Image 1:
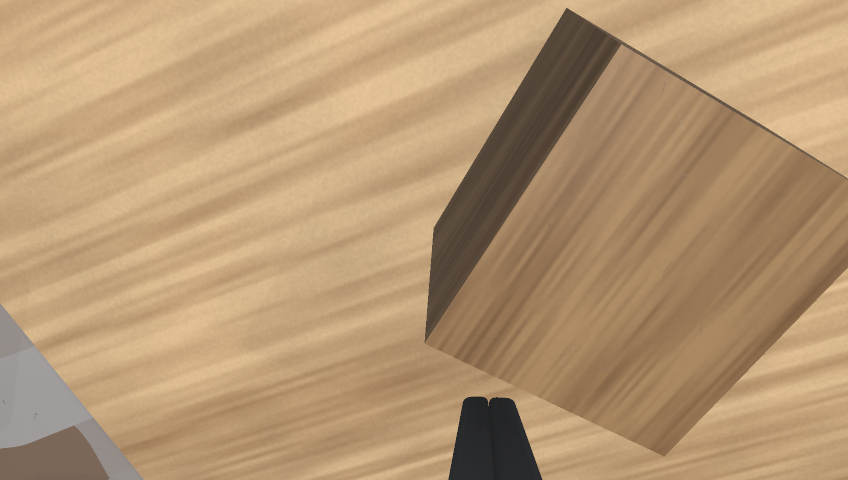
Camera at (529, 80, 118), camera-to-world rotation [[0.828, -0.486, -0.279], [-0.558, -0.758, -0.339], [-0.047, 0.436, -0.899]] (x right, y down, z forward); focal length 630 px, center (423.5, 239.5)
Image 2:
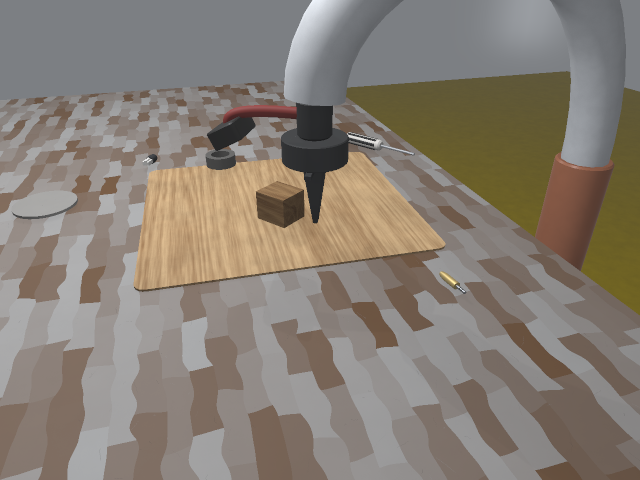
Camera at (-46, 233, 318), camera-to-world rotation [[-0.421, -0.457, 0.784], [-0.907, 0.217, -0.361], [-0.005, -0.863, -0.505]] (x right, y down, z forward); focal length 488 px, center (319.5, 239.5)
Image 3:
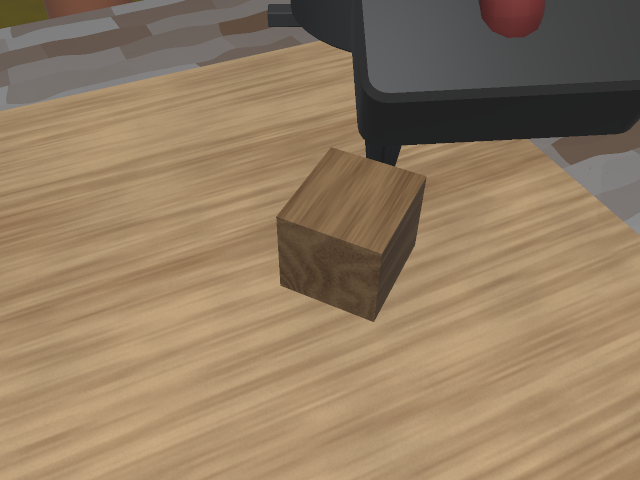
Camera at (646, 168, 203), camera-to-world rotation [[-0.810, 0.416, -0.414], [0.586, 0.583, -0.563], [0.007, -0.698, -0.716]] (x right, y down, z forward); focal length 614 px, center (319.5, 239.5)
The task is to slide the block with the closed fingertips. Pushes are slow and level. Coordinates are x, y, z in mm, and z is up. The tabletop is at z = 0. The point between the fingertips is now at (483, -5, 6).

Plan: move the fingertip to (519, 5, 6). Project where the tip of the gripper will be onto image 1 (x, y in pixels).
(612, 300)

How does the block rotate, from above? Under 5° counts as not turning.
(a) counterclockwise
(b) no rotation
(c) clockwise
a

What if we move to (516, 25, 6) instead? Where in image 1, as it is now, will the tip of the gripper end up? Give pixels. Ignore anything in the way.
(555, 234)
